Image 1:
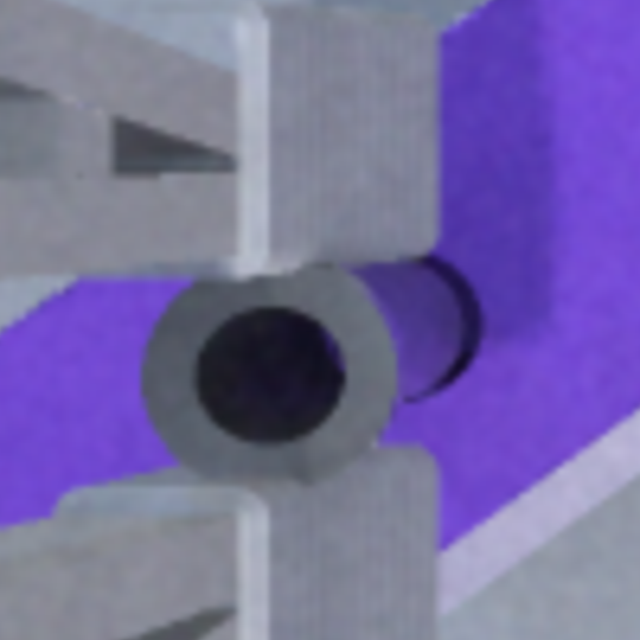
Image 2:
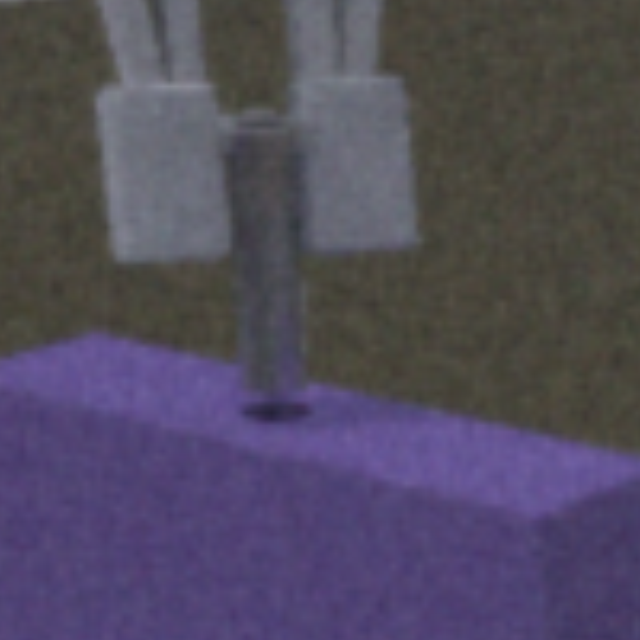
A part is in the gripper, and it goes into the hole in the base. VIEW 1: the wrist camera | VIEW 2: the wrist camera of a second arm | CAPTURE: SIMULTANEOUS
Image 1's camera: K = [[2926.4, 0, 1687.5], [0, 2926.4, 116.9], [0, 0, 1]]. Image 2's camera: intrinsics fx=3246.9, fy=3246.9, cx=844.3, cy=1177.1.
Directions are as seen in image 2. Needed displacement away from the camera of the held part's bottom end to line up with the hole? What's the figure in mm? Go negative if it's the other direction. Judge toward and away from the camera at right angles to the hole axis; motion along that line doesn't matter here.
-0.2
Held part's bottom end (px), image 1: (386, 329)
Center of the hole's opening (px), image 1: (400, 325)
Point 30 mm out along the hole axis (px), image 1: (255, 387)
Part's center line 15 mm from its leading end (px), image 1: (319, 356)
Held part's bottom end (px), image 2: (274, 386)
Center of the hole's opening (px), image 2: (275, 411)
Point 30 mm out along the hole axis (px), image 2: (255, 79)
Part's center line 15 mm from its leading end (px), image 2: (264, 223)
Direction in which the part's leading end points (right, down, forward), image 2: [-0.03, 0.87, 0.48]
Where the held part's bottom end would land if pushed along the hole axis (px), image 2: (275, 410)
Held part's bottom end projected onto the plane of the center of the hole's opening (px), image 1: (395, 325)
